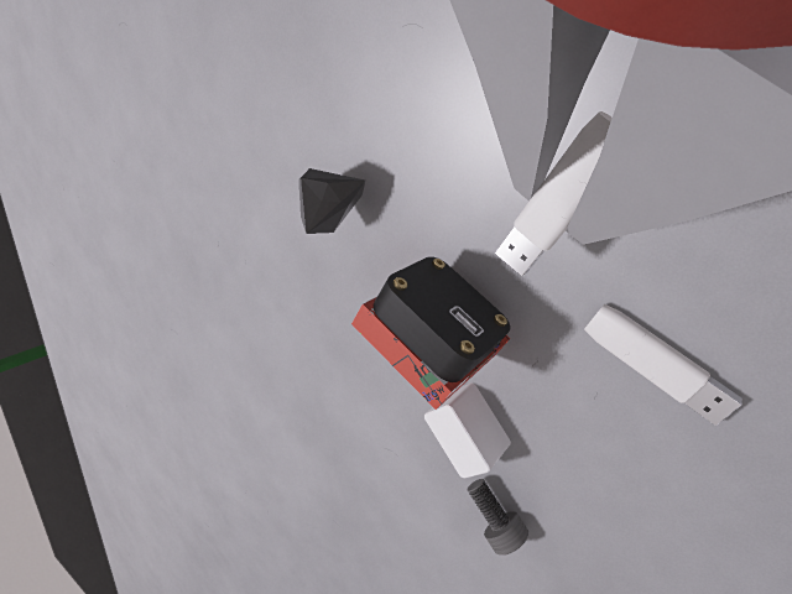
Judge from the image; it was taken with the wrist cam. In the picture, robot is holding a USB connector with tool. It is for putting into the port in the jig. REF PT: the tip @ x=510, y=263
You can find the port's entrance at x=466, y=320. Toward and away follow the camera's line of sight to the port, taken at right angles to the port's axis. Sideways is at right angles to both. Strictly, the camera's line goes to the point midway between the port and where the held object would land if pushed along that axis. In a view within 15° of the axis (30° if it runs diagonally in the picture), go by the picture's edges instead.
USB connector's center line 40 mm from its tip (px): x=588, y=163
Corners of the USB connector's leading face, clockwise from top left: x=494, y=253, x=500, y=249, x=527, y=273, x=521, y=276
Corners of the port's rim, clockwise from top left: x=450, y=311, x=457, y=307, x=482, y=330, x=475, y=335
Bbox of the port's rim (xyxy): [450, 307, 482, 335]
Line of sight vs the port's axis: 54 deg
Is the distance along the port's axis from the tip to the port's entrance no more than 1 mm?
No
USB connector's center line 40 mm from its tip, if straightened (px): x=588, y=163
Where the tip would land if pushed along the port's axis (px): x=466, y=320
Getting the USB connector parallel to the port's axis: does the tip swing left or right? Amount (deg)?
0 deg
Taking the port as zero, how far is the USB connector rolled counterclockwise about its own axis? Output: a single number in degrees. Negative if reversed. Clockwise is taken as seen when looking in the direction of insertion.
0
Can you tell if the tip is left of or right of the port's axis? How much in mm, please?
0 mm
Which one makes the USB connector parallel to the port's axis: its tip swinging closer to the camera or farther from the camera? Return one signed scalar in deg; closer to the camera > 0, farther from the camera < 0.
0
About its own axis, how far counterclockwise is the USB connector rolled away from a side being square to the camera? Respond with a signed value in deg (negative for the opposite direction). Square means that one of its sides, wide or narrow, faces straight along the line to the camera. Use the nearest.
-10
